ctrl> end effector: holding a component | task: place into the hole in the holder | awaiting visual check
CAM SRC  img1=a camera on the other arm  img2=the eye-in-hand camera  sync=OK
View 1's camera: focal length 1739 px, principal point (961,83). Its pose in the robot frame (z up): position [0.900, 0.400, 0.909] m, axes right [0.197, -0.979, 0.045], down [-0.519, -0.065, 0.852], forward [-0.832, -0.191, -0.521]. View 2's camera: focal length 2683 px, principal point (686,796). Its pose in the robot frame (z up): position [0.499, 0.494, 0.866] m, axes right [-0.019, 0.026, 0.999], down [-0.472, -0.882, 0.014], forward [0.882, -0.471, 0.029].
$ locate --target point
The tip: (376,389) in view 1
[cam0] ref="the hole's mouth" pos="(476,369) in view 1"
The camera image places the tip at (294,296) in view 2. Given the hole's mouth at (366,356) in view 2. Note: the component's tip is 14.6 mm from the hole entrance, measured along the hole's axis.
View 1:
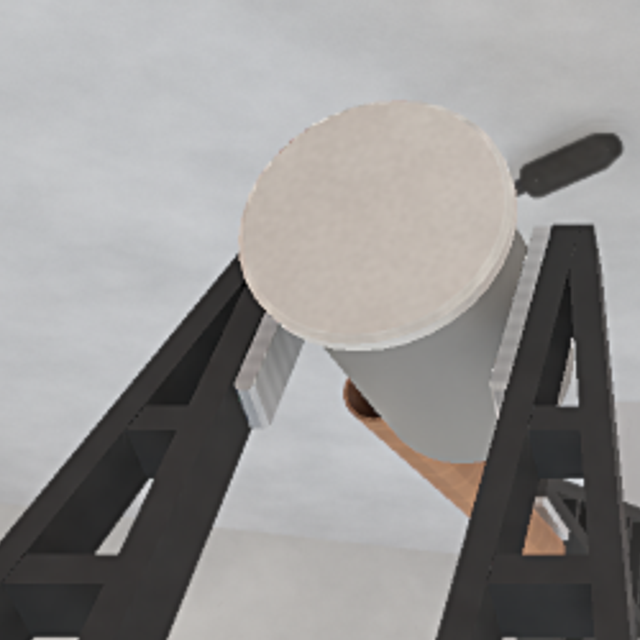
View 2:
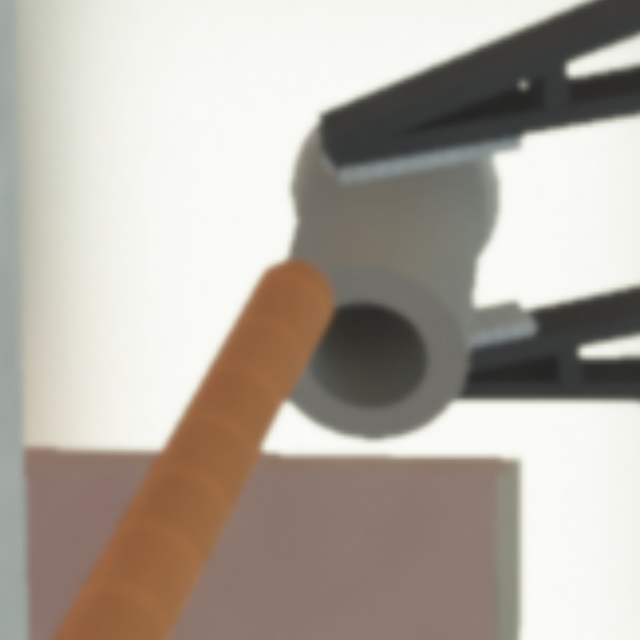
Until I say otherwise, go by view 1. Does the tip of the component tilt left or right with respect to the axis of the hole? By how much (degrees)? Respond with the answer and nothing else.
right, 3°
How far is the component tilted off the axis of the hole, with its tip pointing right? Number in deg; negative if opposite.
3
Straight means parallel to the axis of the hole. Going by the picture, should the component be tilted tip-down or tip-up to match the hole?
tip-up
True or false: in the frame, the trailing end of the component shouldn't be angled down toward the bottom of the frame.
False
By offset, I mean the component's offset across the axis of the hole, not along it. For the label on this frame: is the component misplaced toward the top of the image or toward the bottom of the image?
Top
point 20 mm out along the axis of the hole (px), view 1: (521,438)
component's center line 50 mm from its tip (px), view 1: (472,483)
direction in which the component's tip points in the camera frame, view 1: [0.06, -0.41, -0.91]
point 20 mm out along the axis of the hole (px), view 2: (345,473)
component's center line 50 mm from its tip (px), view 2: (127,609)
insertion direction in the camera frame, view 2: [0.00, -0.64, 0.77]
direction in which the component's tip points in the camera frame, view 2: [0.12, -0.59, 0.80]
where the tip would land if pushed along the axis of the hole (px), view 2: (312,215)
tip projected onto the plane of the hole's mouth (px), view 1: (333,335)
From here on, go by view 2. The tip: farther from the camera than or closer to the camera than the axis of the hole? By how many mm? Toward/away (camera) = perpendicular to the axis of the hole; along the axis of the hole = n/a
closer, 12.9 mm
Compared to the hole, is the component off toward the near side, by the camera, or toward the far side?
Toward the near side, 12.9 mm.
